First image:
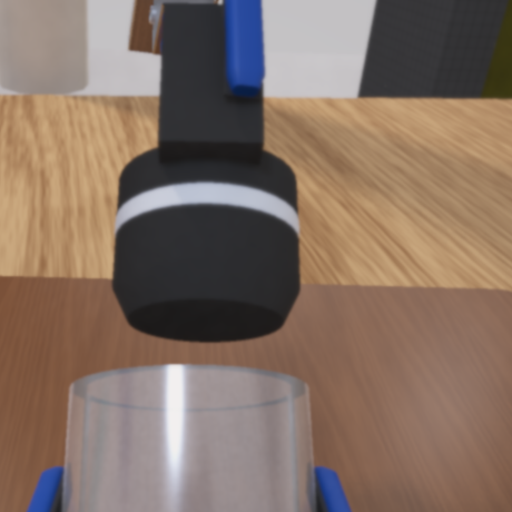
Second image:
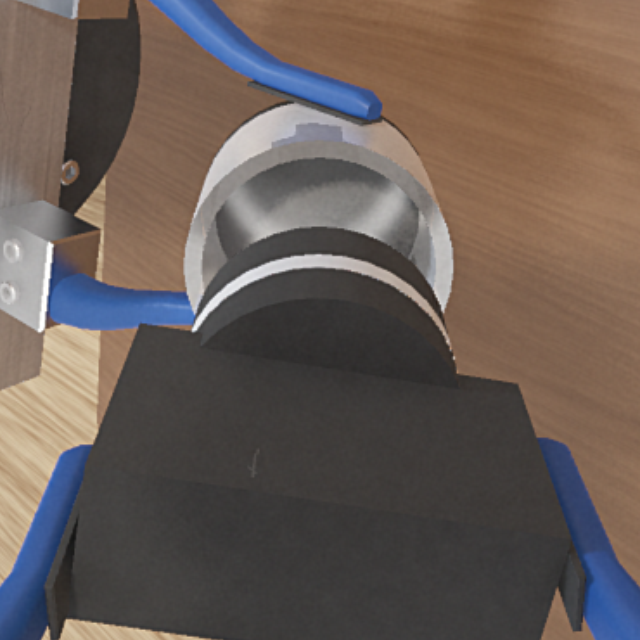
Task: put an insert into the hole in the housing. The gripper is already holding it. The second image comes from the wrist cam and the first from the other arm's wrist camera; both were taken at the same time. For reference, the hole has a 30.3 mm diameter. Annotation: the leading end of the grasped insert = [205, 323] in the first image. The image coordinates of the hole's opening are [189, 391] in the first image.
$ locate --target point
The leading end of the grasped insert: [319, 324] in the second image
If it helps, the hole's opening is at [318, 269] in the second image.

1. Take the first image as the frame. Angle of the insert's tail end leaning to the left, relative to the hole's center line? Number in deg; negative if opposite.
-1
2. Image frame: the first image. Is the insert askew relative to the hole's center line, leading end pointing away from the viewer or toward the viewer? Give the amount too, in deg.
1° away
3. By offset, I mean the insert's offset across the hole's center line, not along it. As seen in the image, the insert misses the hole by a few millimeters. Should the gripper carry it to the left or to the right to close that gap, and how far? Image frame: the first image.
To the left, 2 mm
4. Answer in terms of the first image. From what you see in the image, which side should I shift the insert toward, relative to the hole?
The left
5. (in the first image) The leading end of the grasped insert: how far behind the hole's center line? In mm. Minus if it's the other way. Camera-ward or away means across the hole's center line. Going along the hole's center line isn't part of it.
0
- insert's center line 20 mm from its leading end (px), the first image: [207, 205]
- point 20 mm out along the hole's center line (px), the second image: [320, 340]
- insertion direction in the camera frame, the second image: [-0.02, -0.30, 0.95]
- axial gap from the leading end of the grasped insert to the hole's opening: 11 mm
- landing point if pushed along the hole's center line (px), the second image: [318, 287]
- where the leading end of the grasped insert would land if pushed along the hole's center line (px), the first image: [205, 392]
